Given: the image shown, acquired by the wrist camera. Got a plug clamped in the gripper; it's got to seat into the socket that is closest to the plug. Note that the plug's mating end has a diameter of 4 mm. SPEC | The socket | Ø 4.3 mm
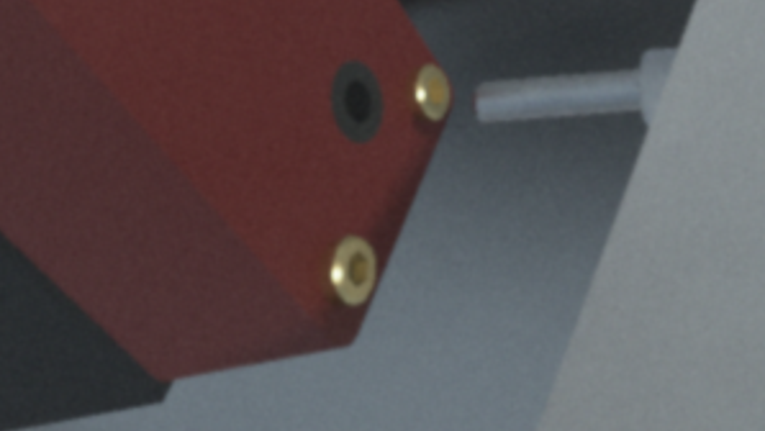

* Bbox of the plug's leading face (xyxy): [472, 89, 483, 116]

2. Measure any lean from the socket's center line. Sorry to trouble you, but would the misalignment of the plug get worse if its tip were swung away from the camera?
No

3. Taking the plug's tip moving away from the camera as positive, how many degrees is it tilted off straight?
-6°
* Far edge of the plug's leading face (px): (483, 101)

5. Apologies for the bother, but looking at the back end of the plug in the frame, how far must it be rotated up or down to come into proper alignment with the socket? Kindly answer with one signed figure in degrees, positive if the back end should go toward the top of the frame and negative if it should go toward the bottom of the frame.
+8°

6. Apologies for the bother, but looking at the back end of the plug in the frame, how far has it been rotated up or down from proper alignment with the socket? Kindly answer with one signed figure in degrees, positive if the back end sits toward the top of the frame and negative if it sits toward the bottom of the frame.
-8°
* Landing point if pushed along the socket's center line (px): (380, 125)

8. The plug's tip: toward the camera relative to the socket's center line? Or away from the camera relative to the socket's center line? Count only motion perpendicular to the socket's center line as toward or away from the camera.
Away

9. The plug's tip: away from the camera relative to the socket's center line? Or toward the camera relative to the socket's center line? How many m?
0.003 m away

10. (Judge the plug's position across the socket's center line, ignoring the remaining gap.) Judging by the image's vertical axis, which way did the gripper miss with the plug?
Down

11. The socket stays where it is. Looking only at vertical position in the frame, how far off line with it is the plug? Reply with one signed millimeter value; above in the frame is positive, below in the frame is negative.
-3 mm
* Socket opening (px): (357, 101)
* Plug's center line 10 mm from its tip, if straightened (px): (567, 82)
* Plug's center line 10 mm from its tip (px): (572, 94)
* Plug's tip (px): (478, 102)
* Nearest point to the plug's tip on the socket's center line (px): (457, 78)
